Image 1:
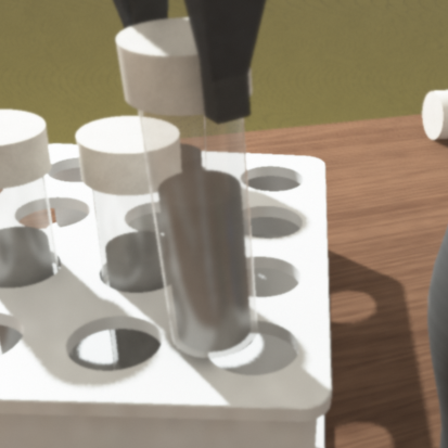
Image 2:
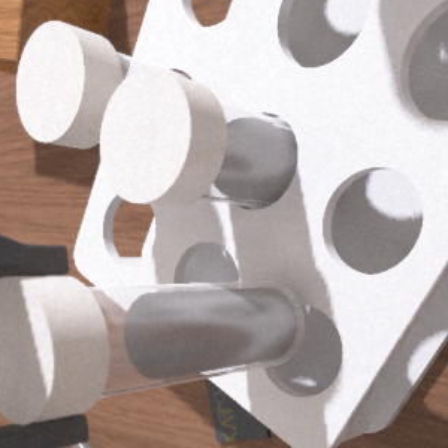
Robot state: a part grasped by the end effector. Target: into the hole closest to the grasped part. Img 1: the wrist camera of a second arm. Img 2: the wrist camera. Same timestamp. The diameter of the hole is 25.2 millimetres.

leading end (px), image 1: [215, 334]
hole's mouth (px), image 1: [253, 346]
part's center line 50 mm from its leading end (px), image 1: [197, 166]
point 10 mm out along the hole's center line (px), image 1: [253, 316]
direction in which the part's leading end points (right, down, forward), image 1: [-0.01, 0.82, 0.57]
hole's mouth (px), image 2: [299, 351]
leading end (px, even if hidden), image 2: [270, 323]
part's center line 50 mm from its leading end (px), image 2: [133, 338]
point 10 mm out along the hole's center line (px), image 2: [279, 355]
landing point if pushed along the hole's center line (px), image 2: [274, 323]
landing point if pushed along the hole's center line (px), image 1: [215, 339]
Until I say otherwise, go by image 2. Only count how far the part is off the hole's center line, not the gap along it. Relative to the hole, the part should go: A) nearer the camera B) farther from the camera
A
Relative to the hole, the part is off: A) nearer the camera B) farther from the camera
B
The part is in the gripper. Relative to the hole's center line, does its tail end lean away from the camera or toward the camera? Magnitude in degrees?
away, 4°
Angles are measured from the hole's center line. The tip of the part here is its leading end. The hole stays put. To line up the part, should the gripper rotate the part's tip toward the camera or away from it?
Rotate the tip 4° away from the camera.
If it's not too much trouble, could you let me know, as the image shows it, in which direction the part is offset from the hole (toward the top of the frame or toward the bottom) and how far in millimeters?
Toward the top of the frame, 8.6 mm
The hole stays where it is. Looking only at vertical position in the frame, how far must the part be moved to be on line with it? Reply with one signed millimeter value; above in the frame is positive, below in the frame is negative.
-8.6 mm
